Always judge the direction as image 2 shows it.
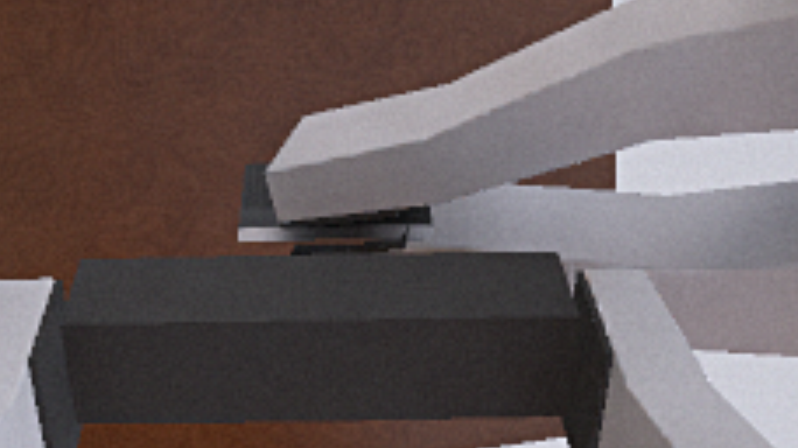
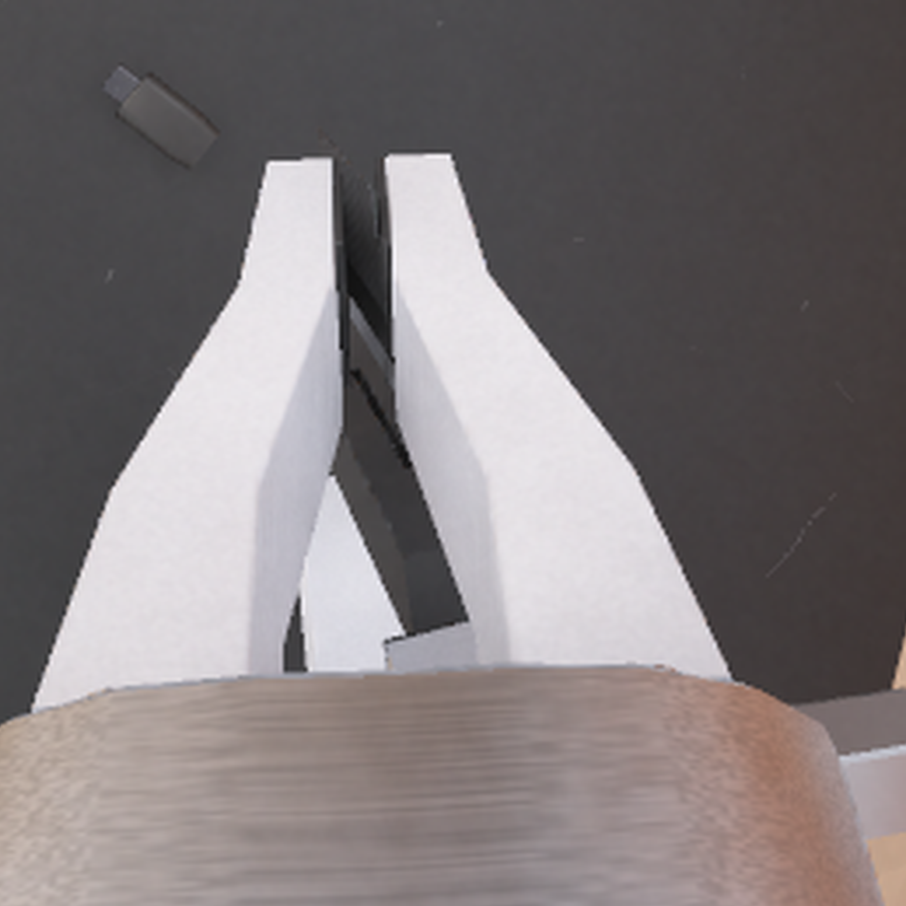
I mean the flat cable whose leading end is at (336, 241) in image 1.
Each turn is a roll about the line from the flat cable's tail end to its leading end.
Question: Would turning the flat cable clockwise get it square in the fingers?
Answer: yes
